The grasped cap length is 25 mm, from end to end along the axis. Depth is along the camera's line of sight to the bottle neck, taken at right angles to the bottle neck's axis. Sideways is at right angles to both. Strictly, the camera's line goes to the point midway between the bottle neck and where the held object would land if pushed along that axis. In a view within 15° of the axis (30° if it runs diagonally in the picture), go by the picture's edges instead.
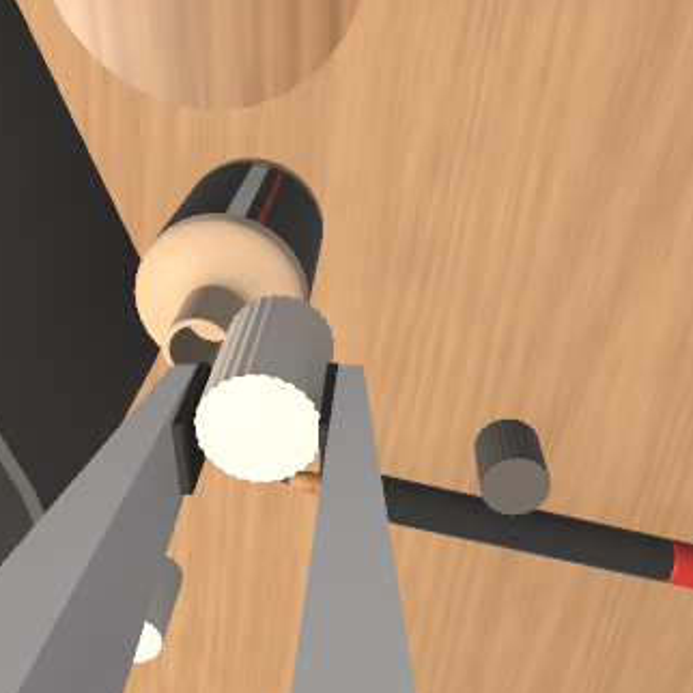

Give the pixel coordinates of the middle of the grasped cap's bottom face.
[281, 343]
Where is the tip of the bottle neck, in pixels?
[198, 351]
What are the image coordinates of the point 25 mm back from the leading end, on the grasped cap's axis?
[258, 429]
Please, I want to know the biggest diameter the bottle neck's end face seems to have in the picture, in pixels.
73 px
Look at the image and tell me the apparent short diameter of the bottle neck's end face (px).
62 px
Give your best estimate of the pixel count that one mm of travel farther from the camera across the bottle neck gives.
5.1
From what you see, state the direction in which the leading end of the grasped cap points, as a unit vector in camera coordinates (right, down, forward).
[0.00, -0.43, 0.90]
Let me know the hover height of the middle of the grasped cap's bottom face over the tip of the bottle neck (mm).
6.6 mm
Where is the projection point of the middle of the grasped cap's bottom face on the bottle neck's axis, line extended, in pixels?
[189, 370]
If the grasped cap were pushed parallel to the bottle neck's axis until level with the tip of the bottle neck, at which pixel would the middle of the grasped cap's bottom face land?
[285, 325]
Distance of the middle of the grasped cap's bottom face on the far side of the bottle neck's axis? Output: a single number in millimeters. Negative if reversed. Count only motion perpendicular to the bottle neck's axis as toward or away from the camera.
-10.3
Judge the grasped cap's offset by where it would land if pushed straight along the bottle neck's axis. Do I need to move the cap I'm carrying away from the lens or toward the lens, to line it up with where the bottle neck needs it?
I need to move it away from the lens.
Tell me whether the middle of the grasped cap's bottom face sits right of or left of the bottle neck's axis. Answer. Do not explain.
Right
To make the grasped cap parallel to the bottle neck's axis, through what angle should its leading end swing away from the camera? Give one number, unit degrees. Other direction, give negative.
0
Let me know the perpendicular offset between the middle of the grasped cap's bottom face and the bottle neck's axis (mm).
16.1 mm
